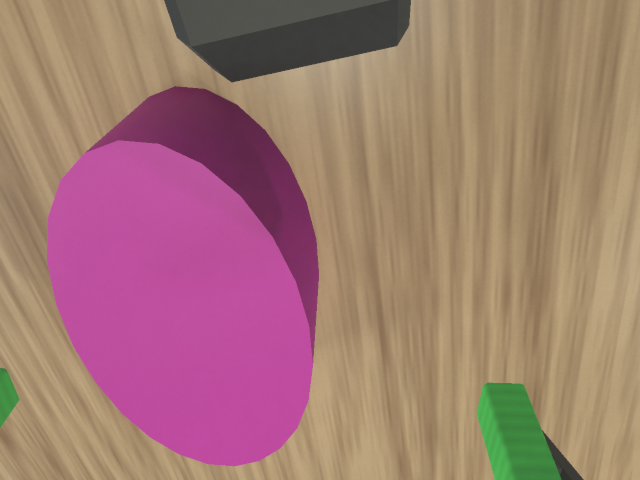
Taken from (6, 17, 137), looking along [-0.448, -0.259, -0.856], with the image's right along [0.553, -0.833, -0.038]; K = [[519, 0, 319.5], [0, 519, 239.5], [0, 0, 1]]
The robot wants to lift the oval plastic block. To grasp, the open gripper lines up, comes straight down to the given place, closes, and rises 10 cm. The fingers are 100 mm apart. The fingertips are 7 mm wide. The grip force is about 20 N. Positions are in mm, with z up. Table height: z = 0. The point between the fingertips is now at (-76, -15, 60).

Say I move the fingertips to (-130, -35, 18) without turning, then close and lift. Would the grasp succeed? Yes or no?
No
